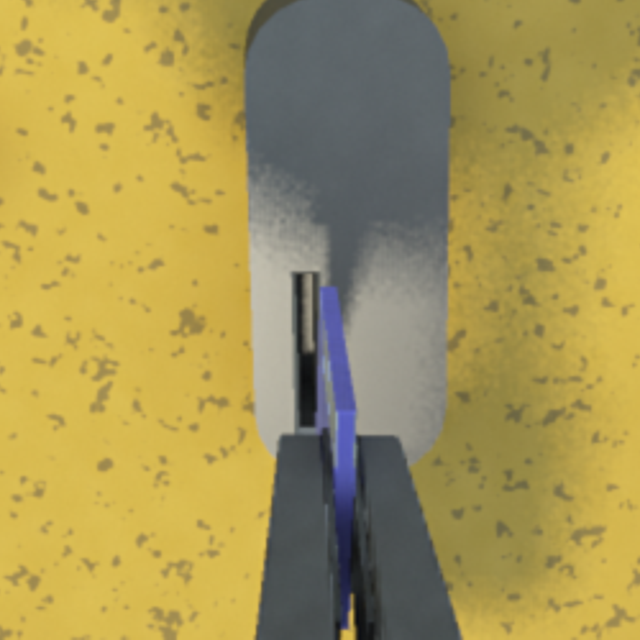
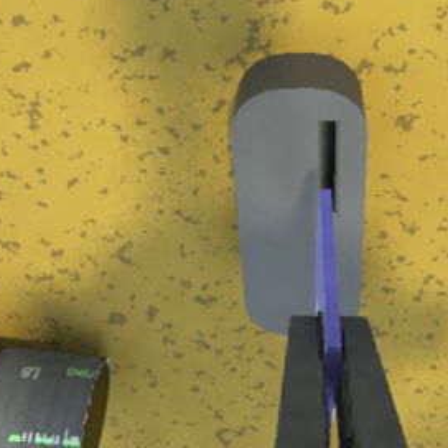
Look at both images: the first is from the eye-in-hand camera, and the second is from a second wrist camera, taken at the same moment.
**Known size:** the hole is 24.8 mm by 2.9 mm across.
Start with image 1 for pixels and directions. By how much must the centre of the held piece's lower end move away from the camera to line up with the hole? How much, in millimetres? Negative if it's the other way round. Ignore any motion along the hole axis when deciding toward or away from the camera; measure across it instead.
4.5
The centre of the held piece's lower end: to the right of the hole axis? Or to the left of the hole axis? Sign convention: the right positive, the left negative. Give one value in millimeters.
2.1
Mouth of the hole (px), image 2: (328, 171)
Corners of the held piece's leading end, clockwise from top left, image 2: (319, 188), (330, 188), (324, 270), (314, 270)
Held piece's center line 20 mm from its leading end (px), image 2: (326, 321)
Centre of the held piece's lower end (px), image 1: (325, 373)
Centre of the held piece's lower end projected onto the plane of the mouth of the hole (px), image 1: (319, 324)
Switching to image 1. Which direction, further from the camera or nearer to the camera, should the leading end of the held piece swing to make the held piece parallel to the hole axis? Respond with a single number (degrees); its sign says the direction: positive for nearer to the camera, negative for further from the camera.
5.0
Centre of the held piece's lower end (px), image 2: (322, 231)
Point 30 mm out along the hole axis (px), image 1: (322, 491)
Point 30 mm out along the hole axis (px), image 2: (334, 283)
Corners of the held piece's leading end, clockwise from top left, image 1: (320, 286), (336, 286), (331, 458), (315, 458)
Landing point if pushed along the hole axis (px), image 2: (320, 188)
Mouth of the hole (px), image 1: (307, 354)
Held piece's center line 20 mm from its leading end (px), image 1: (335, 457)
